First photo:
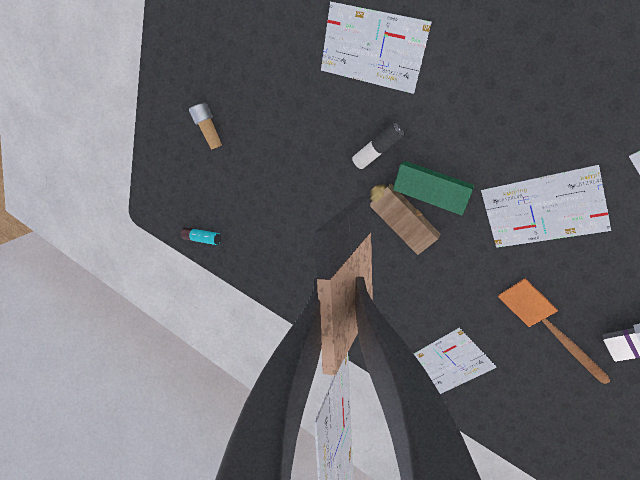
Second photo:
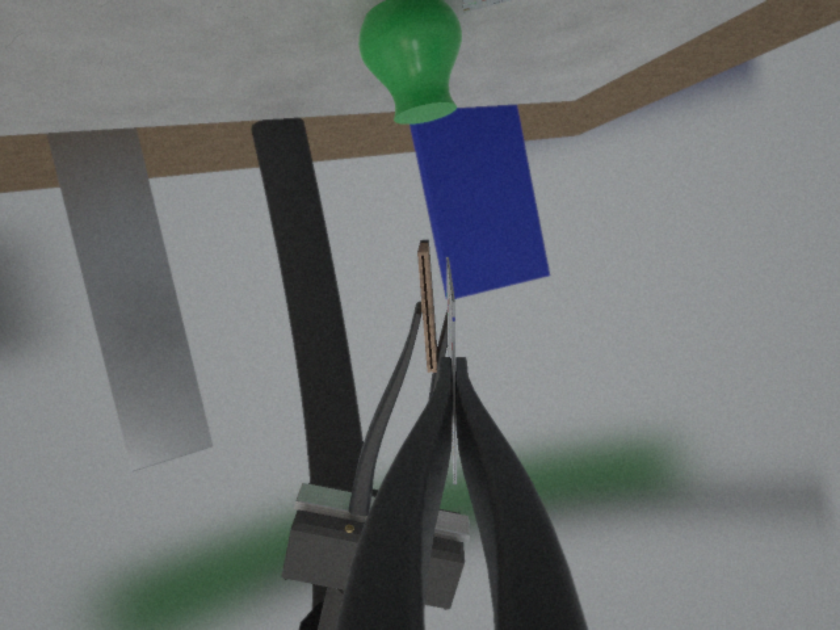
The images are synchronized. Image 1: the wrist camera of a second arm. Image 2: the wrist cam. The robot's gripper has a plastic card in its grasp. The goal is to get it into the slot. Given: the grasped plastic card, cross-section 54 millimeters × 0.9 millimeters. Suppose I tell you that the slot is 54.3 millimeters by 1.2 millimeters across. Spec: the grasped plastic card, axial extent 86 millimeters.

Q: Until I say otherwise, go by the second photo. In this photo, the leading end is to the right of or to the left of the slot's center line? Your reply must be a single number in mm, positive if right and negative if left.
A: 9

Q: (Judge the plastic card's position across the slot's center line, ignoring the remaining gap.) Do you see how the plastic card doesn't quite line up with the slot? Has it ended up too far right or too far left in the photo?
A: It's ended up too far right.

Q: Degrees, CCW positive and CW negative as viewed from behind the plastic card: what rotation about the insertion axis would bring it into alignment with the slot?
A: 3°

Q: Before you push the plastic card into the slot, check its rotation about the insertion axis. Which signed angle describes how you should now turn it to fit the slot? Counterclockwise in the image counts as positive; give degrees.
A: +3°

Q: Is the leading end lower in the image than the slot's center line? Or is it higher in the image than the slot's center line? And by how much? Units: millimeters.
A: Higher, 3 mm

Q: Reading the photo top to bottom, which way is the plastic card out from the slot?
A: Toward the top

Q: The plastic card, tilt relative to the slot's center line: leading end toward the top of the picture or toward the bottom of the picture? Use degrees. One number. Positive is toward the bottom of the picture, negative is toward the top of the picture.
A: 0

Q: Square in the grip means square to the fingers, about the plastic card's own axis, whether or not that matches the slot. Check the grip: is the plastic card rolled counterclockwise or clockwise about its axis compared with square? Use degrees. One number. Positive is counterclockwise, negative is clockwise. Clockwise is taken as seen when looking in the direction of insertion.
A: 0
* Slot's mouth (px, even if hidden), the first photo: (351, 335)
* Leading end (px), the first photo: (333, 379)
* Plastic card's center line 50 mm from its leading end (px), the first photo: (338, 474)
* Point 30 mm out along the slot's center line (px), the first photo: (353, 399)
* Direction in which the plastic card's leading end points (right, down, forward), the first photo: [-0.05, -0.96, -0.27]
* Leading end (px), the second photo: (448, 320)
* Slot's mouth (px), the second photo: (427, 313)
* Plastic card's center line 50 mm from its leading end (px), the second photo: (451, 356)
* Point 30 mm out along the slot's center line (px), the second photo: (426, 330)
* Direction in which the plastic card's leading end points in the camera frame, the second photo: [0.00, -0.22, 0.97]
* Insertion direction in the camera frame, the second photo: [0.00, -0.22, 0.97]
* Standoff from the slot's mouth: 24 mm
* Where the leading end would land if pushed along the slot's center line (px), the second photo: (447, 308)
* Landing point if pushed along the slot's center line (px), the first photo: (330, 330)

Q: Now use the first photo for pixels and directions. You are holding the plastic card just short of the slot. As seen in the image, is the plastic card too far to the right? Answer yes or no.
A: No

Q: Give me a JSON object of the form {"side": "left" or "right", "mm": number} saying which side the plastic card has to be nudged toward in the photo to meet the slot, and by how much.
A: {"side": "right", "mm": 8}
